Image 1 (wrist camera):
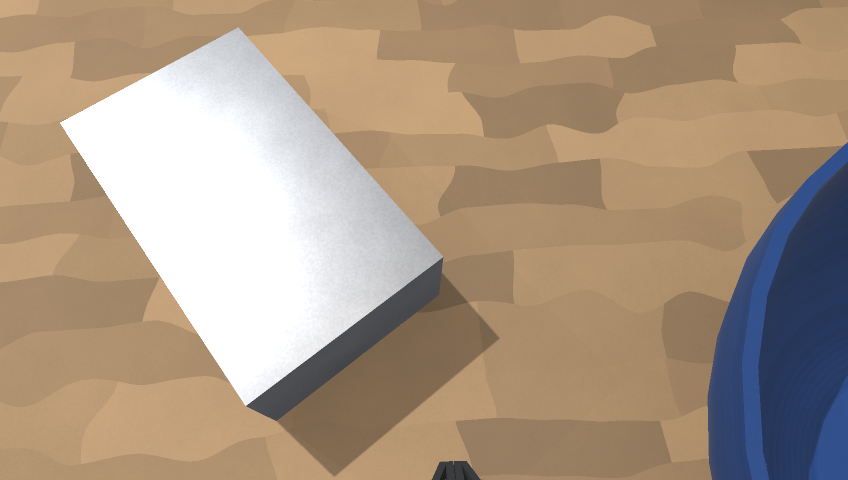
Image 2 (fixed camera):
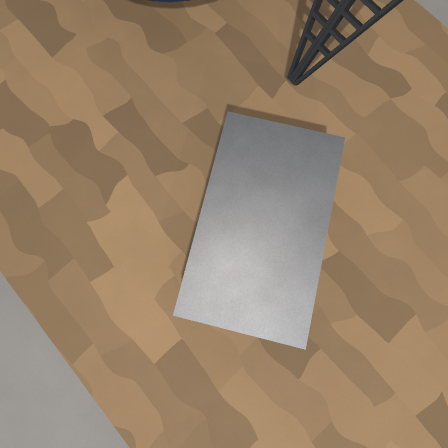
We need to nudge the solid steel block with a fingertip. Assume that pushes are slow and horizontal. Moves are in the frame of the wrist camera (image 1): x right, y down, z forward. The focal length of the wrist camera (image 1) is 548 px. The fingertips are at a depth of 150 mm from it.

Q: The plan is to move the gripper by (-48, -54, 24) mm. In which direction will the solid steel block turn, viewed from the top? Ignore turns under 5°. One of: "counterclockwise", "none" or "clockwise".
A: none
